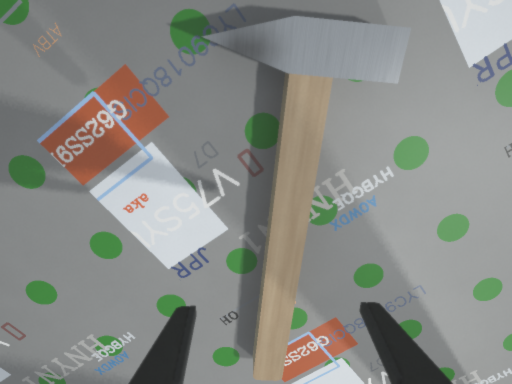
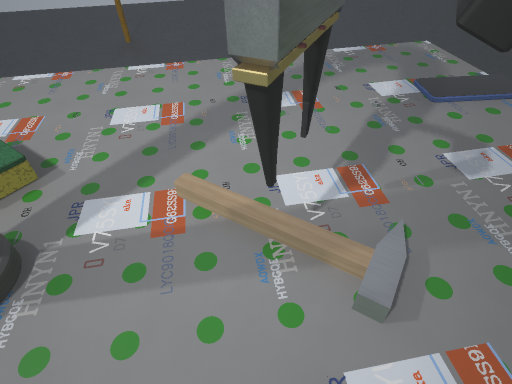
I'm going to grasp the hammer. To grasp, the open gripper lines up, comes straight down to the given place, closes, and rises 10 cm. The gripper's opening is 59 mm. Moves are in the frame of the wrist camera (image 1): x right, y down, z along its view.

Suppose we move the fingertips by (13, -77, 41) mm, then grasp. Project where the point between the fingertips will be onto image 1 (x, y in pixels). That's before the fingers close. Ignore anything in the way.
(298, 119)

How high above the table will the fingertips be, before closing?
7 mm

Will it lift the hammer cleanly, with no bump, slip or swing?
Yes
